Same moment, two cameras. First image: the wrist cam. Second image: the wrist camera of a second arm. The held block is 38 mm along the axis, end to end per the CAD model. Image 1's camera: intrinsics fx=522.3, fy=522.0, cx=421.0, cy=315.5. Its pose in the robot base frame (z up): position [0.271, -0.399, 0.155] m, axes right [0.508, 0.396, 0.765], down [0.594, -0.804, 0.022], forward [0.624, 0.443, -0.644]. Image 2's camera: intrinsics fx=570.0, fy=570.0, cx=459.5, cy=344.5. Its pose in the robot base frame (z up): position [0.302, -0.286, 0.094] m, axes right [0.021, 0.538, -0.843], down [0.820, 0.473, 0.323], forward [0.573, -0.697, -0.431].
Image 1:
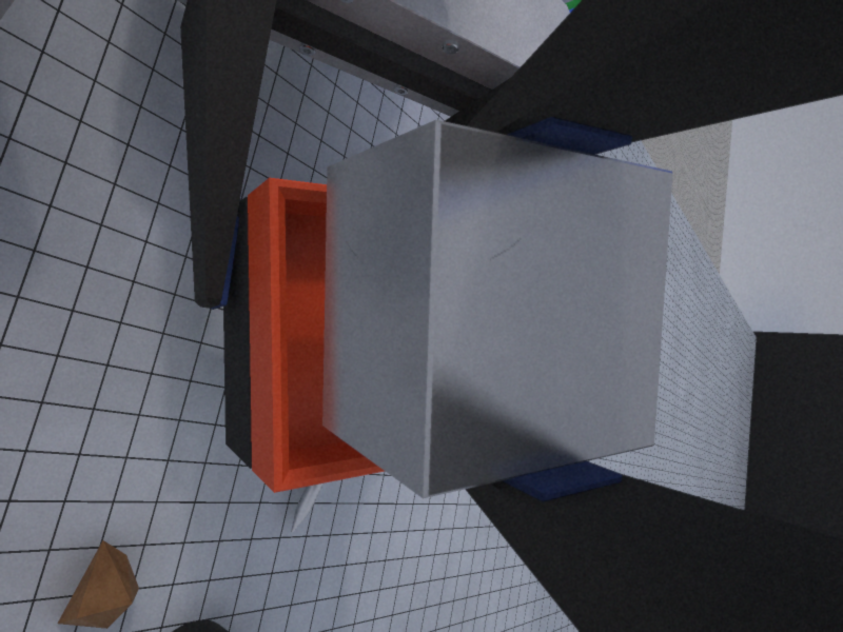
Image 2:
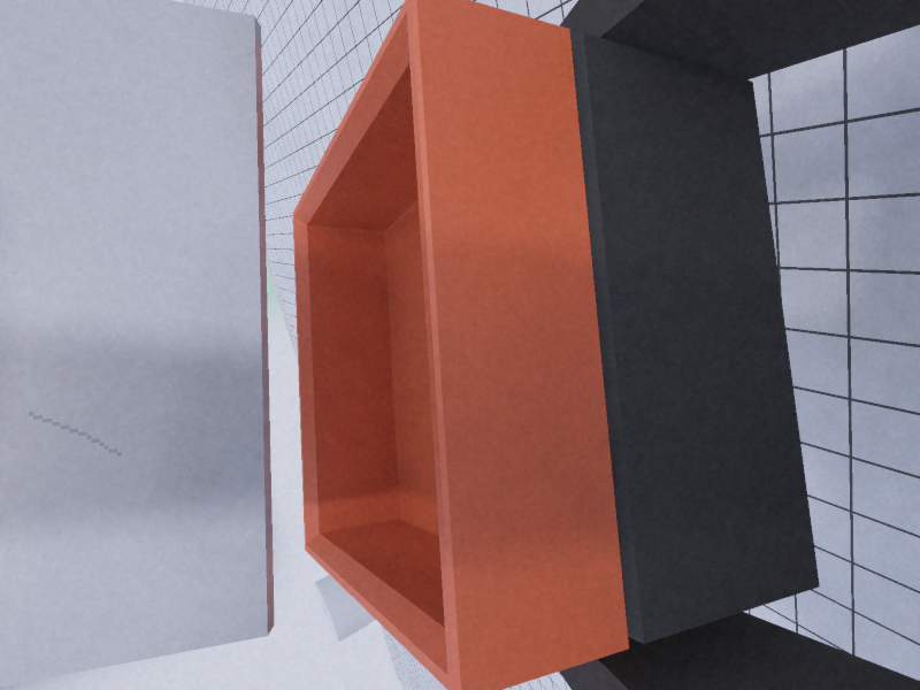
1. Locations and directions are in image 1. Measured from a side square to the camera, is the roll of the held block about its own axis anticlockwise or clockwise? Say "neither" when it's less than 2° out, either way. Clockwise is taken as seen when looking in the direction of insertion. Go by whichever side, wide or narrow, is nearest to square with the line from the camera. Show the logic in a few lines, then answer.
Across its leading end, its midline runs from x=428, y=408 to x=436, y=185
Square to the camera, that would run from x=420, y=409 to x=444, y=187
So it's rolled about 5° anticlockwise
Final answer: anticlockwise
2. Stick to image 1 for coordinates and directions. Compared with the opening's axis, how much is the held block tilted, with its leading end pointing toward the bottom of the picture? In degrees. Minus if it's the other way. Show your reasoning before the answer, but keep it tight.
Leading end at x=432, y=299
30 mm back along its center line: x=530, y=309
If it were straight, that would be at x=531, y=293
The difference has a component of 15.3 px toward the bottom of the picture
At about 6.08 px/mm, that's 15.3 / 6.08 = 2.5 mm
Its rear end leans asin(2.5 / 30) = 5° that way, so its leading end points toward the top of the picture
Final answer: -5
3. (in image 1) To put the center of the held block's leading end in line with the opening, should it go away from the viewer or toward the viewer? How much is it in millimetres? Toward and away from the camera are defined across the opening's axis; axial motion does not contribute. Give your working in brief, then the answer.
Image 1: leading end at x=432, y=299, opening at x=408, y=330
Image 2: leading end at x=257, y=345, opening at x=341, y=357
Let g be the gap along the axis, d the offset away from image 1's camera, and s the offset downward in image 1
s ≈ -7.1 mm
In image 1 it looks 4.7 mm out along the axis: 0.51 g + 0.86 d + 0.05 s = 4.7
In image 2 it looks 9.6 mm out along the axis: 0.97 g - 0.02 d + 0.25 s = 9.6
Solving: g = 11.7 mm, d = -1.1 mm
Final answer: away, 1.1 mm
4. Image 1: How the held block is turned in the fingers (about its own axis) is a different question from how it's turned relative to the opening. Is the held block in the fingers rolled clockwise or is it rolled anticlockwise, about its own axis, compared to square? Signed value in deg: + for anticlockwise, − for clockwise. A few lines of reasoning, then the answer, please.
Across its leading end, its midline runs from x=428, y=408 to x=436, y=185
Square in the fingers, that would run from x=428, y=408 to x=436, y=185
So it's rolled about 0°
Final answer: 0
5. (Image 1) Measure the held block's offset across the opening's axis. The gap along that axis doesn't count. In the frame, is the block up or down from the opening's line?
It's up from the line in the frame.
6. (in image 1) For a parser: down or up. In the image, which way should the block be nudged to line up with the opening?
down
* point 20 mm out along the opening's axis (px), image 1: x=459, y=333
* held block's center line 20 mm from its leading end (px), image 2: x=54, y=348
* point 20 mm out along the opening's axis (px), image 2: x=178, y=361
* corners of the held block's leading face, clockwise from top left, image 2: x=261, y=26, x=274, y=624, x=255, y=521, x=249, y=217
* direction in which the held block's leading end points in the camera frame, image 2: [0.93, -0.01, 0.37]
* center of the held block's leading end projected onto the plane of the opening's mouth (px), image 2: x=354, y=344
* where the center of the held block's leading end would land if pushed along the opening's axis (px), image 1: x=404, y=300
